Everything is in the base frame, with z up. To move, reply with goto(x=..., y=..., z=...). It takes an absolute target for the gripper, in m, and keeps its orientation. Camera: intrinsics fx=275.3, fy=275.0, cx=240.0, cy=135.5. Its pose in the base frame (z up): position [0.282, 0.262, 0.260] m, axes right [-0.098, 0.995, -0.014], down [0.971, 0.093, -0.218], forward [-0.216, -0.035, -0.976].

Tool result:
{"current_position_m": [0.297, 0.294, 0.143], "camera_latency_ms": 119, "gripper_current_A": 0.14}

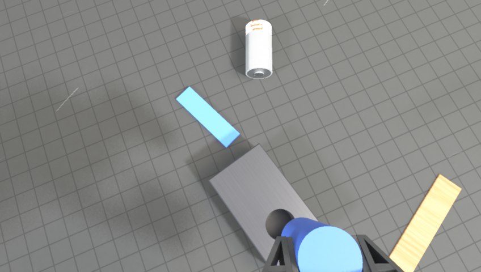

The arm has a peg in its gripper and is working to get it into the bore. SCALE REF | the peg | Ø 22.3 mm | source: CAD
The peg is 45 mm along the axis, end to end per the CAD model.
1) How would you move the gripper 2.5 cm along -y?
goto(x=0.297, y=0.269, z=0.143)
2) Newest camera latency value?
119 ms
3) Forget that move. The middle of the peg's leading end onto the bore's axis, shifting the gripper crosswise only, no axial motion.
goto(x=0.297, y=0.293, z=0.143)
